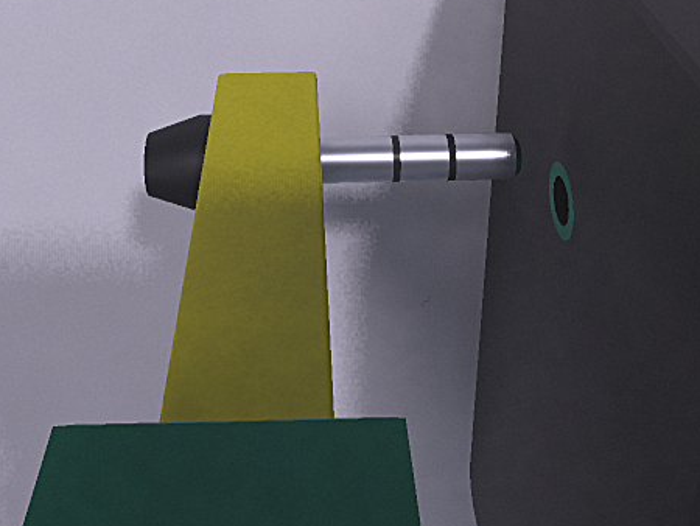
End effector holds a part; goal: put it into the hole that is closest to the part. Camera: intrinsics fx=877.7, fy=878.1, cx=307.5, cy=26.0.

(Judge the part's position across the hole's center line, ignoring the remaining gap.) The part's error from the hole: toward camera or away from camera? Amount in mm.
Away from camera, 1.6 mm.
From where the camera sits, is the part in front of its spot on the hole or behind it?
behind
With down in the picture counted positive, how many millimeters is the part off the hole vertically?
-6.4 mm
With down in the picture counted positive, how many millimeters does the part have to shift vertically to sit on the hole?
6.4 mm
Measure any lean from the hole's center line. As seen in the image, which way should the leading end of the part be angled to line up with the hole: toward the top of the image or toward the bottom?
top
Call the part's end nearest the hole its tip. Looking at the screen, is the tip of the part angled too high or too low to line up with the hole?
Too low
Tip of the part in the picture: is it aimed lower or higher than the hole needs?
lower
